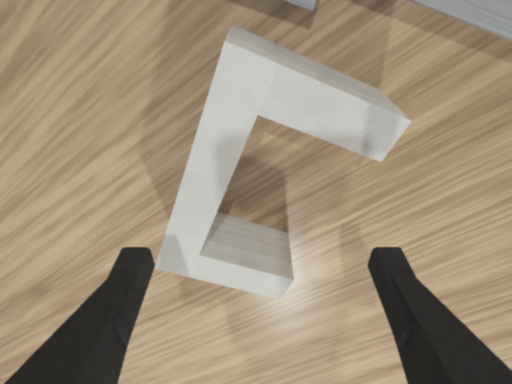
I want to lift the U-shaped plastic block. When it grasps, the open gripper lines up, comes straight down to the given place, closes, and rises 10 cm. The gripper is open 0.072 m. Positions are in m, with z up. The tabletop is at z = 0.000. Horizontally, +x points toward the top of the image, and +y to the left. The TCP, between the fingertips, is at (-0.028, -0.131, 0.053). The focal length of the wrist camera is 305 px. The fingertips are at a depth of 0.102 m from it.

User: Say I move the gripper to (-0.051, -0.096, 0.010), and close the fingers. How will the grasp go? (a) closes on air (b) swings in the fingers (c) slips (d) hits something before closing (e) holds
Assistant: e

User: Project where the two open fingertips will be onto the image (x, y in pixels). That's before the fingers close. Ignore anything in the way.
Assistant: (116, 222) and (262, 222)
